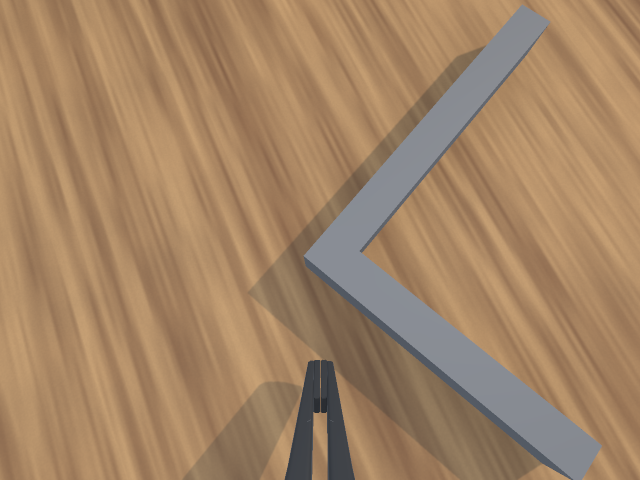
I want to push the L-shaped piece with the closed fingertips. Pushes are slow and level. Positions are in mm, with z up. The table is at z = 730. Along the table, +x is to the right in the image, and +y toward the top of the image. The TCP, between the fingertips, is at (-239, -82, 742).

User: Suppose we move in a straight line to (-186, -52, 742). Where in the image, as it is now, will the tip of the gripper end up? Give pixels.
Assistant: (460, 283)

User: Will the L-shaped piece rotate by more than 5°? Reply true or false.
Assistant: true
